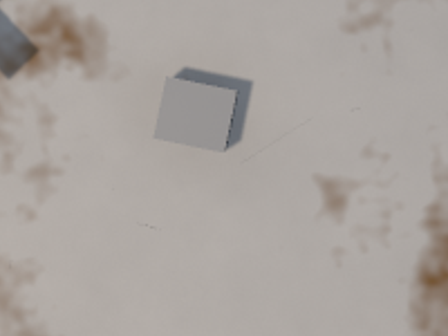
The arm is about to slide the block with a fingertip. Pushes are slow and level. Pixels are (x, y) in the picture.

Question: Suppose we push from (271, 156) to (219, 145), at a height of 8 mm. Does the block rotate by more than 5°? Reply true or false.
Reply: true
